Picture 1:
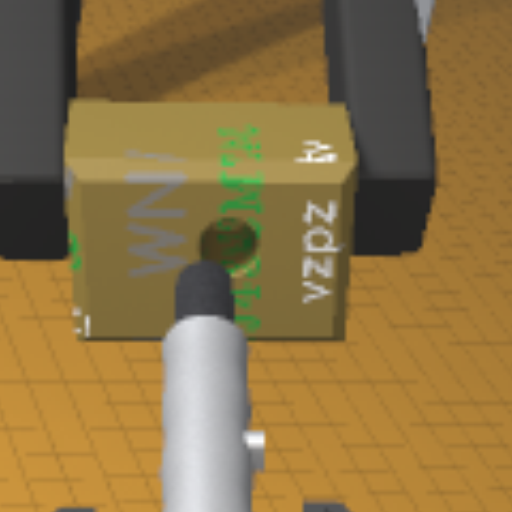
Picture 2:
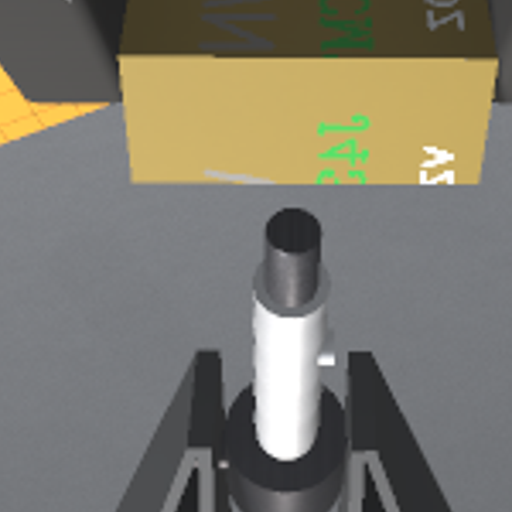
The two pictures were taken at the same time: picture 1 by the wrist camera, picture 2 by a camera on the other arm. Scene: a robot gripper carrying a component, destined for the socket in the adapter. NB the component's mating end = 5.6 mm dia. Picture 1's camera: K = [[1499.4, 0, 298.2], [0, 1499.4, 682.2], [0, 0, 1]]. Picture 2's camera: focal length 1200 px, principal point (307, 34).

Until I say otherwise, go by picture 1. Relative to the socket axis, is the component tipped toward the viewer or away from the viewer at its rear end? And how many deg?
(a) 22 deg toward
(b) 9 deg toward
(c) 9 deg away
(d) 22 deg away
c

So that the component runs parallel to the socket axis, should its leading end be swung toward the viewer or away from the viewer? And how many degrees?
away, 9 deg

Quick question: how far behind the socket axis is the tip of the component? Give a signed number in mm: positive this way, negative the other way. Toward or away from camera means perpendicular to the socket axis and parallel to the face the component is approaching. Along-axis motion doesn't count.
-2.5

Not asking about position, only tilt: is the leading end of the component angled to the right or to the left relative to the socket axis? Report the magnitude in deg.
right, 1 deg

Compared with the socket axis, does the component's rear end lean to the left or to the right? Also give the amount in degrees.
left, 1 deg
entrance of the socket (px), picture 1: (229, 248)
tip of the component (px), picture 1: (204, 283)
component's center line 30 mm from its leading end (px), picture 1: (207, 501)
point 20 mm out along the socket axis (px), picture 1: (235, 347)
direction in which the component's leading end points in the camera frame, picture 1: [-0.05, -0.78, 0.62]
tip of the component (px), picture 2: (293, 230)
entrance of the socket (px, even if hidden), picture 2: (324, 125)
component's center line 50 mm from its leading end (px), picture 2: (286, 439)
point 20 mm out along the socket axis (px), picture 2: (319, 264)
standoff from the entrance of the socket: 12.0 mm
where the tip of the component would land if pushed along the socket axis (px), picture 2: (294, 143)
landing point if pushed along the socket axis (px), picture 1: (202, 226)

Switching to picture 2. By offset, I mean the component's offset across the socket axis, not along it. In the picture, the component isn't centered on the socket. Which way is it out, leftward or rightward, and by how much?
Leftward, 2.7 mm

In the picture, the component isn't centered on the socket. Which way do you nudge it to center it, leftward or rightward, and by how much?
Rightward, 2.7 mm
